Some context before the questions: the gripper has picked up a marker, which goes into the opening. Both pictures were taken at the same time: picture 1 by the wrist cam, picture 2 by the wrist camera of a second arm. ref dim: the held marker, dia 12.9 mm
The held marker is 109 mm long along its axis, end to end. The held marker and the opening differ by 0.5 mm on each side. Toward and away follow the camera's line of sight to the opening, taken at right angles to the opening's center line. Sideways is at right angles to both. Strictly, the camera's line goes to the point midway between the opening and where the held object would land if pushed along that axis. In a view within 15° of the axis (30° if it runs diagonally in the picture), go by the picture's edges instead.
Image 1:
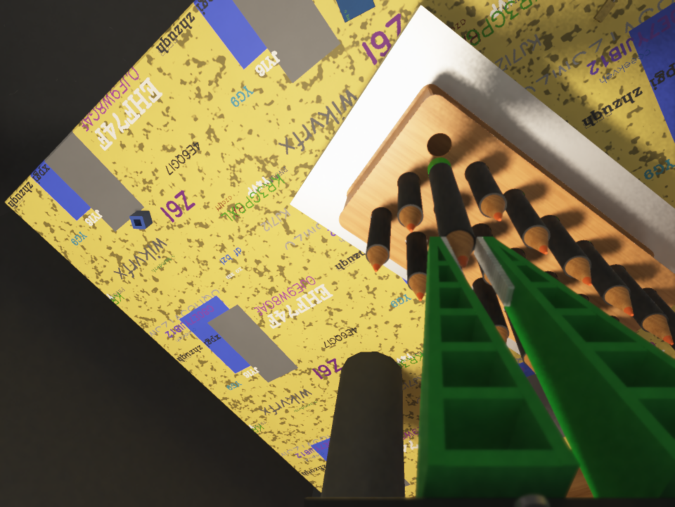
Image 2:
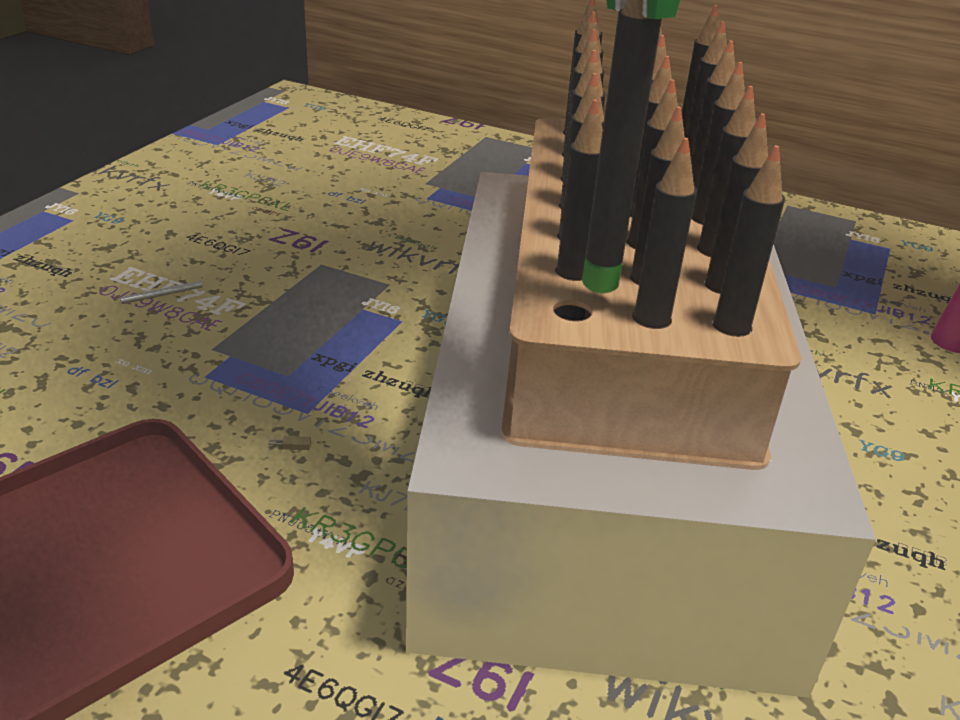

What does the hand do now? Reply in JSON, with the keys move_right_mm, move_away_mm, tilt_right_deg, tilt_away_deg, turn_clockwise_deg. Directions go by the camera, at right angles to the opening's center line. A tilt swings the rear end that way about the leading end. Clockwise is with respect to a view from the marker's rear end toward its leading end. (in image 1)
{"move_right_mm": 3.3, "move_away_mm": -10.4, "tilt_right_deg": 0, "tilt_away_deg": 0, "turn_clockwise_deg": 0}
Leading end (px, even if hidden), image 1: (439, 168)
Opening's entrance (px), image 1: (439, 145)
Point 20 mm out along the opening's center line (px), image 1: (442, 155)
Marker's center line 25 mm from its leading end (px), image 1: (443, 183)
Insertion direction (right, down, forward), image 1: [0.13, -0.48, 0.87]
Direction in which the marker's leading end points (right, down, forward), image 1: [0.13, -0.48, 0.87]
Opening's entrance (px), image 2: (572, 310)
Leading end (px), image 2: (600, 285)
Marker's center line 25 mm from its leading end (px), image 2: (609, 220)
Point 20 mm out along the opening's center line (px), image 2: (579, 260)
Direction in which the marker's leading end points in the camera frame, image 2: [-0.05, 0.82, 0.58]
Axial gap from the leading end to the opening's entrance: 7.4 mm
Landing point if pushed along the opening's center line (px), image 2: (597, 303)
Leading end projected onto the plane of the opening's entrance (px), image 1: (438, 164)
